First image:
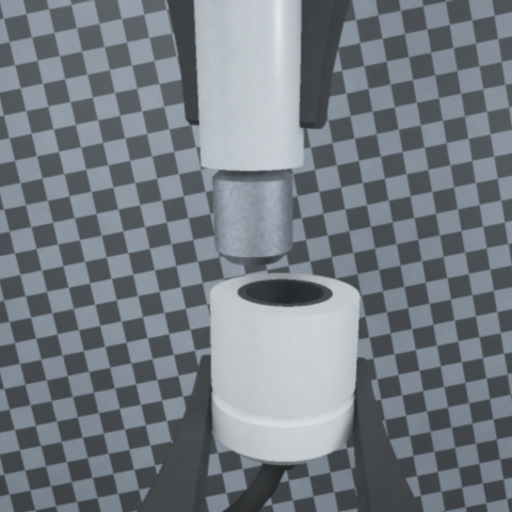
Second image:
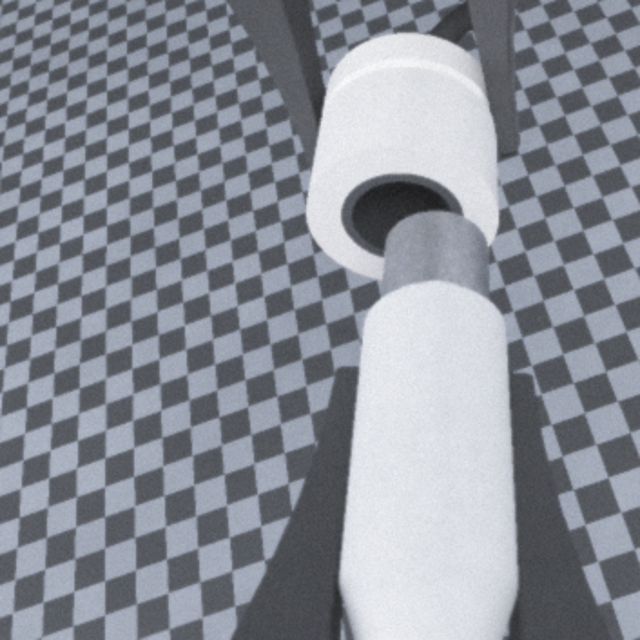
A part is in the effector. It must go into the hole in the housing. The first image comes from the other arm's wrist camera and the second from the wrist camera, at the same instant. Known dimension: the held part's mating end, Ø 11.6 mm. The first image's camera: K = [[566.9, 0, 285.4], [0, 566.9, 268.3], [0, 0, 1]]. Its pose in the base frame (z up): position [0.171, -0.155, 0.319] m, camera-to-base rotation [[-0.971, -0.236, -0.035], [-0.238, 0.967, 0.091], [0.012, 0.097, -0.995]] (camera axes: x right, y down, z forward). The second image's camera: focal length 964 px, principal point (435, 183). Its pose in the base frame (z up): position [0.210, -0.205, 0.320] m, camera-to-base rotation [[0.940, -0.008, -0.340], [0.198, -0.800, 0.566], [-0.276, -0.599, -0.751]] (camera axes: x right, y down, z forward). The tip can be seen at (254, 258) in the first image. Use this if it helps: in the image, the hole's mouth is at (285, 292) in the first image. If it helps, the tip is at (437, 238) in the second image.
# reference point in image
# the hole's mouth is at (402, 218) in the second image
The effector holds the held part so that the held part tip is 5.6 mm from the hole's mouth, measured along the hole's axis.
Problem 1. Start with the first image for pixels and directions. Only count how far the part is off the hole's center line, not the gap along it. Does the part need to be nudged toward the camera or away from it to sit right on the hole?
Away from it
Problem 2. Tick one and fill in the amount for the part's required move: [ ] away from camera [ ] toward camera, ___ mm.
Away from camera, 1 mm
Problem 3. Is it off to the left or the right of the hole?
left
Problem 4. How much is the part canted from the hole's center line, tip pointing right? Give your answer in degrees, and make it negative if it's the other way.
1
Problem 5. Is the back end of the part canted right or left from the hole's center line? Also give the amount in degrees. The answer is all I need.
left, 1°
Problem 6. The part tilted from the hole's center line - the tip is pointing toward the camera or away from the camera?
away
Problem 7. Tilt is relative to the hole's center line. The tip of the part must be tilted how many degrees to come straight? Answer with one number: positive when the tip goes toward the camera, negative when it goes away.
+2°
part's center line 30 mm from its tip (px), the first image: (250, 45)
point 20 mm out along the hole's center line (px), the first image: (287, 161)
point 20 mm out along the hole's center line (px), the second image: (392, 352)
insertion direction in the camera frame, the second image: [0.03, -0.68, 0.73]
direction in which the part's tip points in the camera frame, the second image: [0.02, -0.65, 0.76]
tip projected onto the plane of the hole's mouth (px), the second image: (438, 204)
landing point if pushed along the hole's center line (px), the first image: (253, 293)
